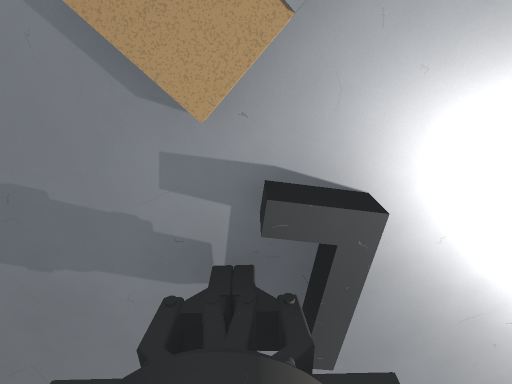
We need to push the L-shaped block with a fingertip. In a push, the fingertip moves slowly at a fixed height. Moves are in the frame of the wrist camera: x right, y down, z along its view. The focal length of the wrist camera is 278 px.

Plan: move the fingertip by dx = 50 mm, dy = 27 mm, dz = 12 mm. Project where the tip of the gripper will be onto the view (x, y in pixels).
(335, 331)

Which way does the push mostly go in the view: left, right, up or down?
right

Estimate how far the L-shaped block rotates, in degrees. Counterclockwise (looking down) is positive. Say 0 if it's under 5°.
29

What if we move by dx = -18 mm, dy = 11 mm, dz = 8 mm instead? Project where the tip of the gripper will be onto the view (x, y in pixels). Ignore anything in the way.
(199, 302)
